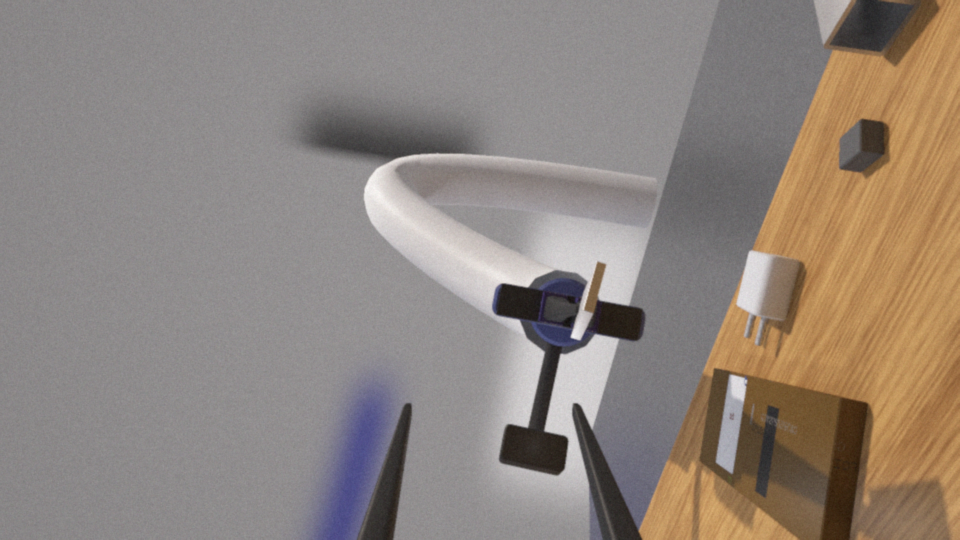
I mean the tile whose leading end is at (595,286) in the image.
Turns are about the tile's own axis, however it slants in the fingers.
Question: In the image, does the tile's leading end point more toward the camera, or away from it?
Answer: Toward
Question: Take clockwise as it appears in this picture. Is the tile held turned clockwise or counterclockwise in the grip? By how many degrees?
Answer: Clockwise, 7°
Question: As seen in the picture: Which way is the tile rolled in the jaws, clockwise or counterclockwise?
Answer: Clockwise
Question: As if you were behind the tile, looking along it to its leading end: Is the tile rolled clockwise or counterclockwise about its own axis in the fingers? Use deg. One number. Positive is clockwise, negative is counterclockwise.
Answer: -7
